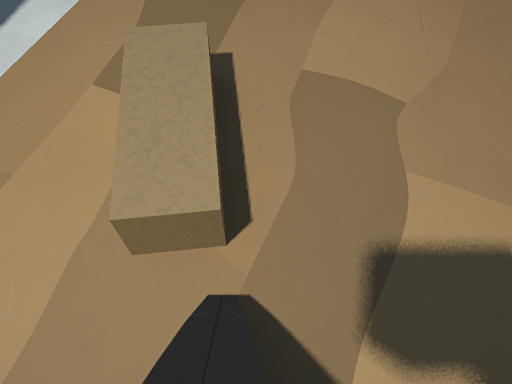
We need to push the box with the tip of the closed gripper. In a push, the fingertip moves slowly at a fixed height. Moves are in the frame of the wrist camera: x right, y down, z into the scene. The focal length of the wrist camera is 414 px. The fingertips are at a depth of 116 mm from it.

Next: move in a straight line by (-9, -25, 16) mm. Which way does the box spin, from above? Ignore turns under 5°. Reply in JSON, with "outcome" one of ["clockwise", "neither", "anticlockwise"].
{"outcome": "neither"}

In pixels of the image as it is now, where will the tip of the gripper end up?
(199, 218)

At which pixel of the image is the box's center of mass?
(172, 129)

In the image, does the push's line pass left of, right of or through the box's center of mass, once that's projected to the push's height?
Through it

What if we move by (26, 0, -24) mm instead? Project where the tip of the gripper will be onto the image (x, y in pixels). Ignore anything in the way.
(334, 346)
